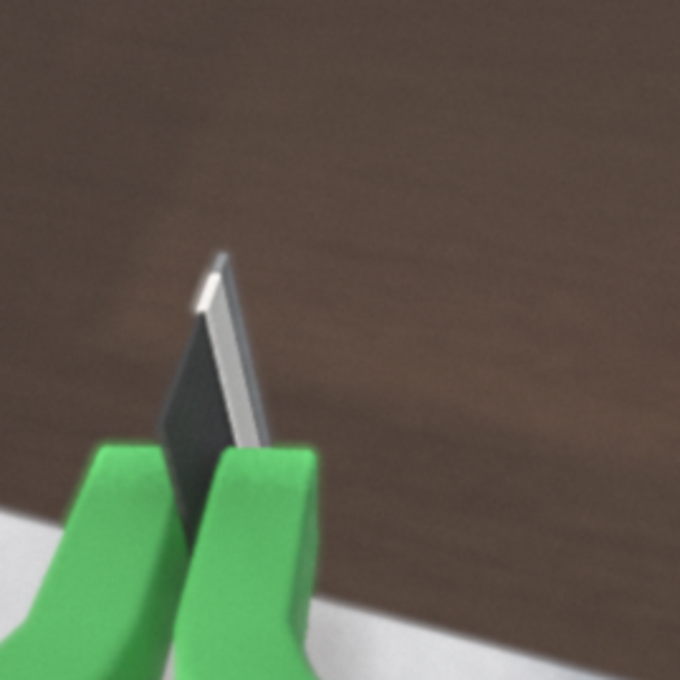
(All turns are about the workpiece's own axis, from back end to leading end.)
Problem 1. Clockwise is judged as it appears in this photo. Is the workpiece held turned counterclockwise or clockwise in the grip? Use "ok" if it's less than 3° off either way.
Counterclockwise
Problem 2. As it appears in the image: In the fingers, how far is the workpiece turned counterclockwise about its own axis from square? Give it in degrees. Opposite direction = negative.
10
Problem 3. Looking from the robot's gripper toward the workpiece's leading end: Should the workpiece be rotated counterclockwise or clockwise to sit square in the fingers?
Clockwise
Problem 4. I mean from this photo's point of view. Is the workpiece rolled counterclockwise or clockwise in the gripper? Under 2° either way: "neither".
Counterclockwise
